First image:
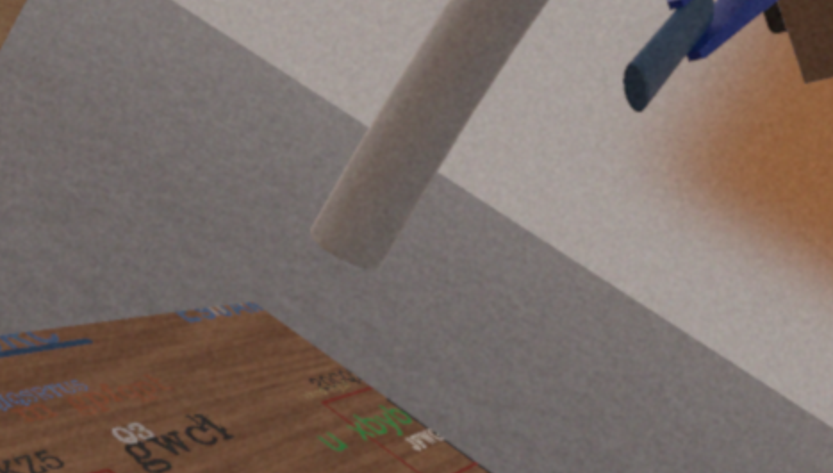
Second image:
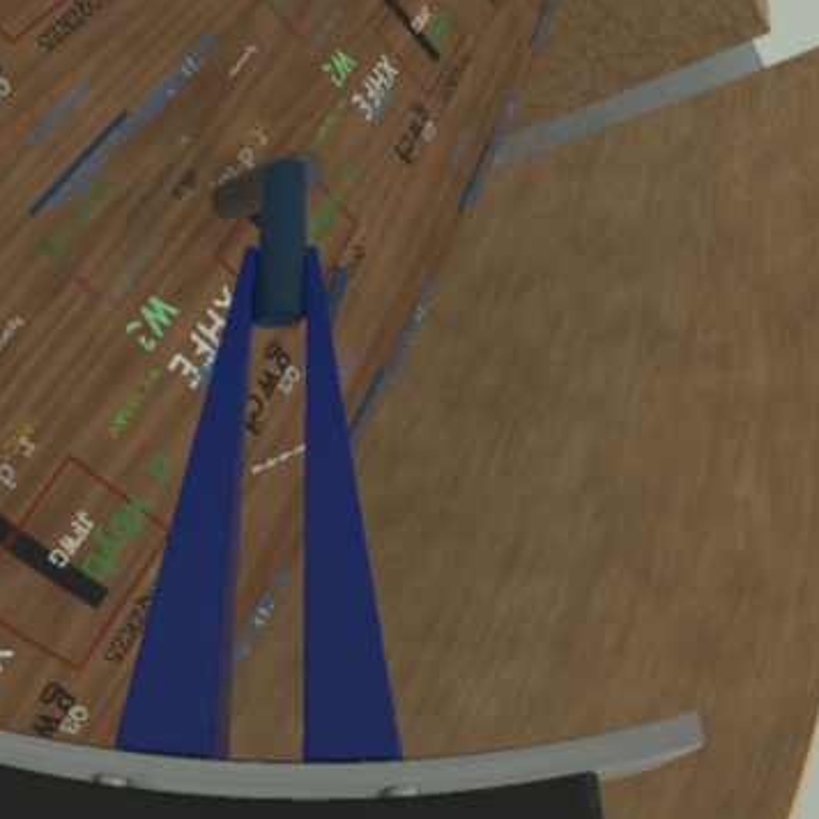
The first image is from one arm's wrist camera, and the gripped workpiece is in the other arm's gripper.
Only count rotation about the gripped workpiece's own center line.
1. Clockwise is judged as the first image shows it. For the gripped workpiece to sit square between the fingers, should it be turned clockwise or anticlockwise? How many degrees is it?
Anticlockwise, 16°
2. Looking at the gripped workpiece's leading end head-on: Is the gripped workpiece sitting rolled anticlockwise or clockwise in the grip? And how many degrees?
Clockwise, 16°
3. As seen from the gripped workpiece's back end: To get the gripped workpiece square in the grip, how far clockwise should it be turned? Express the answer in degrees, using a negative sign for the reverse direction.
16
